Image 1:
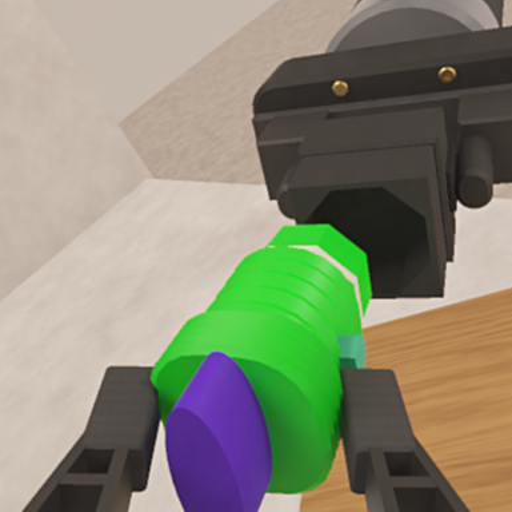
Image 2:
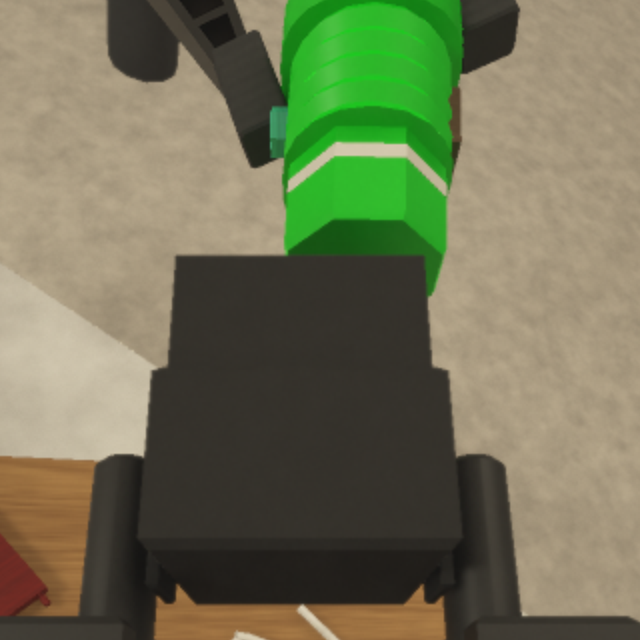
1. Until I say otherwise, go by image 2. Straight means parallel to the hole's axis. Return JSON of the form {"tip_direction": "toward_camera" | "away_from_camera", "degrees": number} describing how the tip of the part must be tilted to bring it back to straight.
{"tip_direction": "toward_camera", "degrees": 2}

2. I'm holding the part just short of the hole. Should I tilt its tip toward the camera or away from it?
Toward the camera.

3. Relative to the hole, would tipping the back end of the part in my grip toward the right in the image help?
No

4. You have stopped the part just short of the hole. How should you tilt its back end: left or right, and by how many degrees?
Left, 3°

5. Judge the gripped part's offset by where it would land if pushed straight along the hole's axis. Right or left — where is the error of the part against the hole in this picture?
Right

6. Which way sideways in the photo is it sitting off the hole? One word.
right

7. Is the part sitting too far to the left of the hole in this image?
No

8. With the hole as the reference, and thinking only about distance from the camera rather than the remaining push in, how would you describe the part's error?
Further from the camera than the target

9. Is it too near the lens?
No

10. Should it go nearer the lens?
Yes
